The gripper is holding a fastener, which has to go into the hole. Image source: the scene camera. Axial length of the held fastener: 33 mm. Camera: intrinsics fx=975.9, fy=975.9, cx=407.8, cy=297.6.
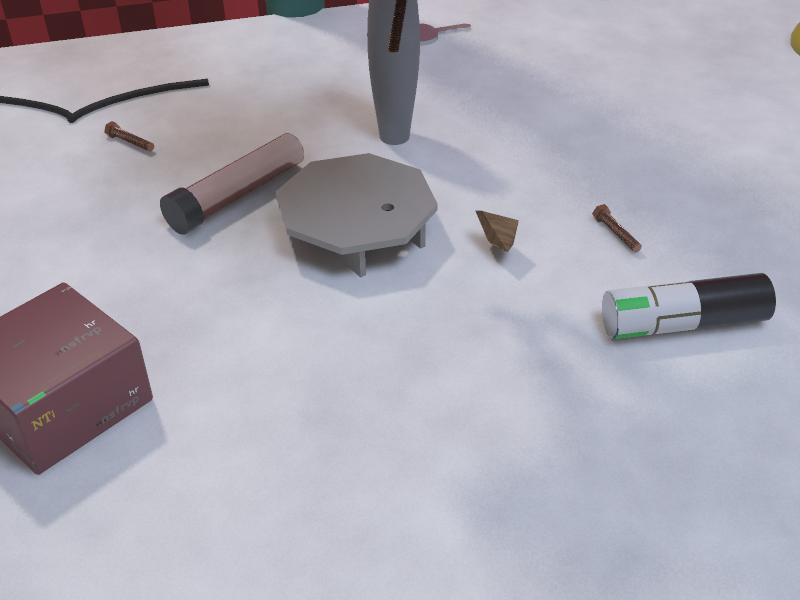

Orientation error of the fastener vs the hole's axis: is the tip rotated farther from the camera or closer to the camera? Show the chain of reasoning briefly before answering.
If it were straight, the fastener would be seen about 63° from end-on
It's seen about 77° from end-on
Its tail end leans 77 - 63 = 14° farther from the camera, so its tip points closer to the camera
Final answer: Closer
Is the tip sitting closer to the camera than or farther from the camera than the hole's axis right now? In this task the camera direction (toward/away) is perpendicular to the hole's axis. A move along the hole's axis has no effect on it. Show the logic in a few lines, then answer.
Tip at [392, 51], hole at [387, 207]
Gap along the axis ≈ 77.4 mm
Pushed straight in, it lands at [394, 202]
Its miss has a component of 4.3 px farther from the camera
Scale that way ≈ 1.25 px/mm
Offset = 4.3 / 1.25 = 3.4 mm
Final answer: Farther
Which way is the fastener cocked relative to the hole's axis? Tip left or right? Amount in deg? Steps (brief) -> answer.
Tip at [392, 51]
20 mm back along its center line: [401, 3]
If it were straight, that would be at [392, 6]
The difference has a component of 8.8 px right
At about 2.46 px/mm, that's 8.8 / 2.46 = 3.6 mm
Its tail end leans asin(3.6 / 20) = 10° that way, so its tip points left
Final answer: Left, 10 degrees
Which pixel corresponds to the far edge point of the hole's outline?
[387, 203]
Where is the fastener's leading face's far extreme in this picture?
[392, 50]
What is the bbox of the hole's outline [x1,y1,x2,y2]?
[381, 203, 394, 211]
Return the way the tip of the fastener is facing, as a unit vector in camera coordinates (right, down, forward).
[-0.18, 0.87, 0.45]
